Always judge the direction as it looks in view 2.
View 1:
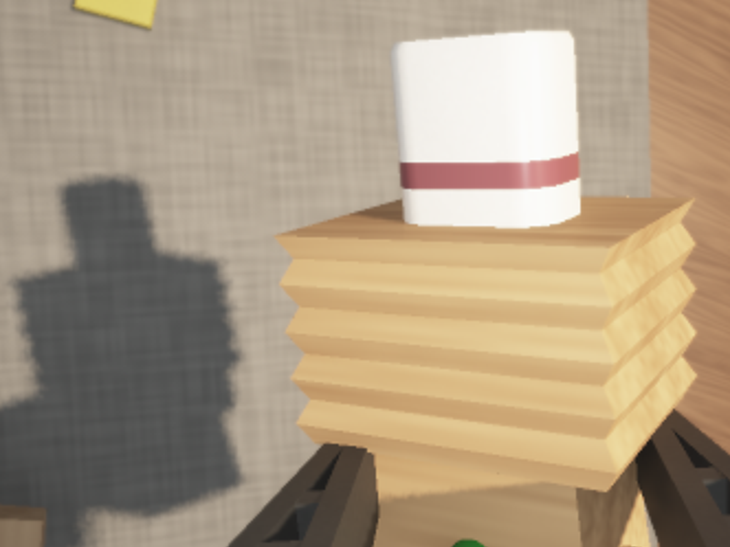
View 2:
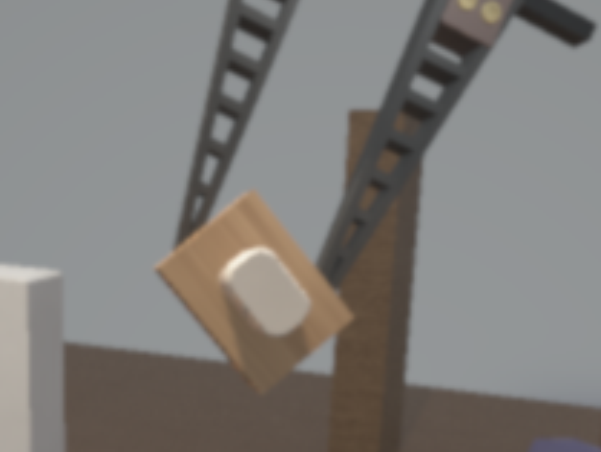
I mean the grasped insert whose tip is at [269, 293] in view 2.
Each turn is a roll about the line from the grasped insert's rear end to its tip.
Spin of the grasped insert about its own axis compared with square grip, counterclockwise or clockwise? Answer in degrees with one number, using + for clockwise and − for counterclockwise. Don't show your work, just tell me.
27
